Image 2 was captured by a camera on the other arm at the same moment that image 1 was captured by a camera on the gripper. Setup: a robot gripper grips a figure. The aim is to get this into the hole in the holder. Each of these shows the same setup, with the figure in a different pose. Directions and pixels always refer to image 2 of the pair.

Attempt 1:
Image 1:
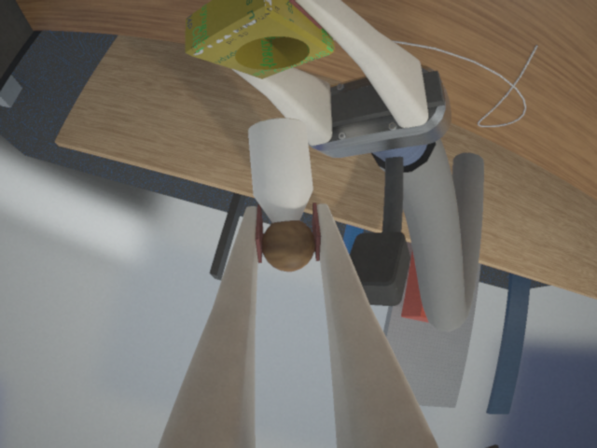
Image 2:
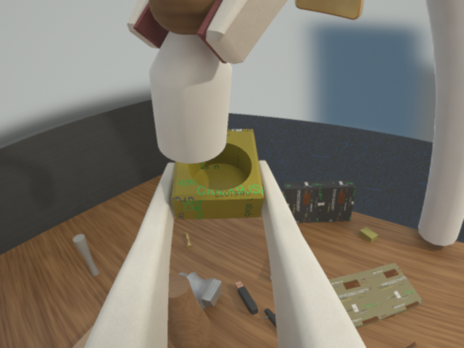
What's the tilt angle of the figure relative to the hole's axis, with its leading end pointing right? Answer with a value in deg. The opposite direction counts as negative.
-3

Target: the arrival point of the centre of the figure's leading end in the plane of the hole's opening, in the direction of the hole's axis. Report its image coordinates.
[197, 185]

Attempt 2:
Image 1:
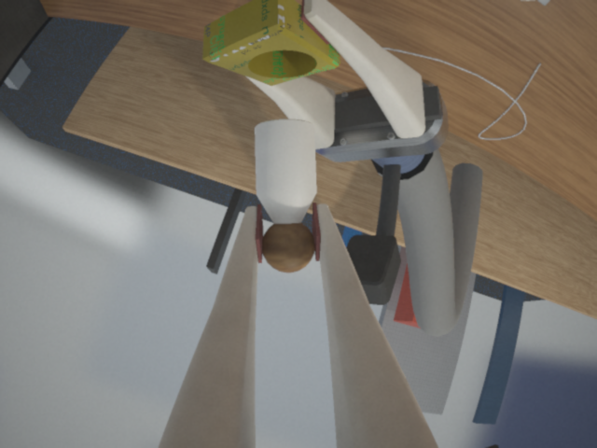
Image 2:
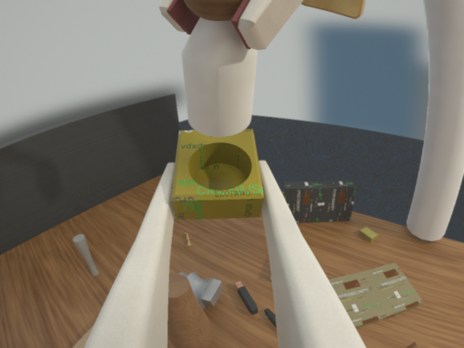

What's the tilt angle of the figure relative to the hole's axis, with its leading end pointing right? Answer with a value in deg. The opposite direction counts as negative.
0

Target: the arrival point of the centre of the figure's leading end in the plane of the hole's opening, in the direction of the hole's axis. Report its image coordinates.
[219, 164]

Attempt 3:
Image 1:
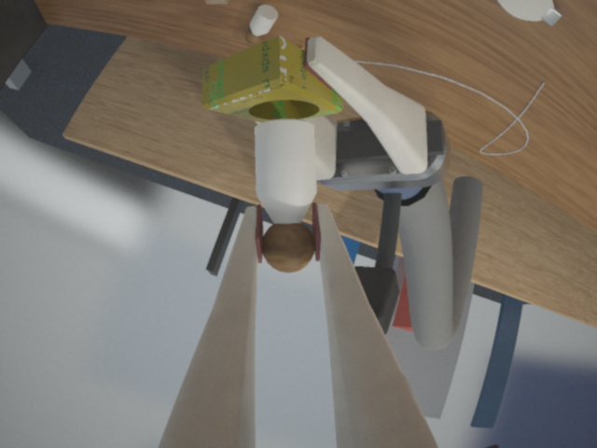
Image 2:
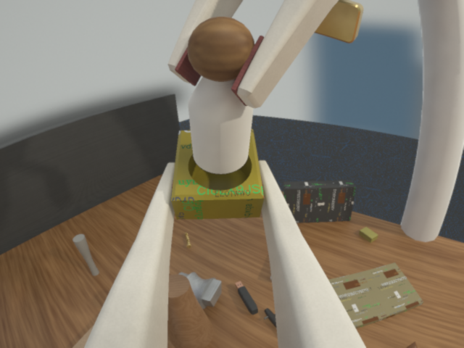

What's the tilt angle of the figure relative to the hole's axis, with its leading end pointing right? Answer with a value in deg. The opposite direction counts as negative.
0

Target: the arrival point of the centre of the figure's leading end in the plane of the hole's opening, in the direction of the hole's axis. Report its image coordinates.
[220, 163]

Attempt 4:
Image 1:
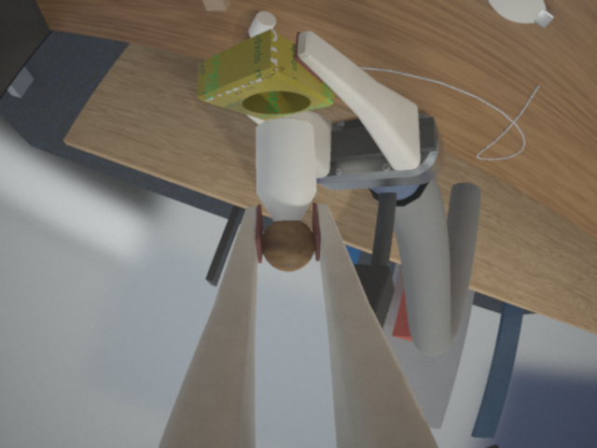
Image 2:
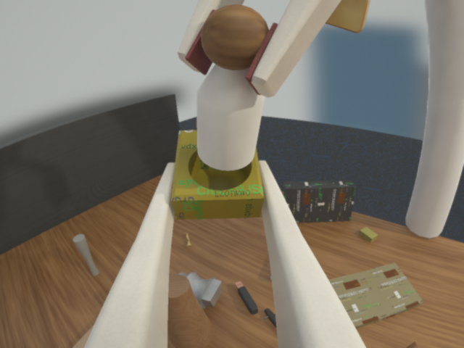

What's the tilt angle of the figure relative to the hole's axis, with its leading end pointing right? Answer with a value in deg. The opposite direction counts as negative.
-3

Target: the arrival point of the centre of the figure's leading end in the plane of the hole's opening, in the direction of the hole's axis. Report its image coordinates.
[225, 167]
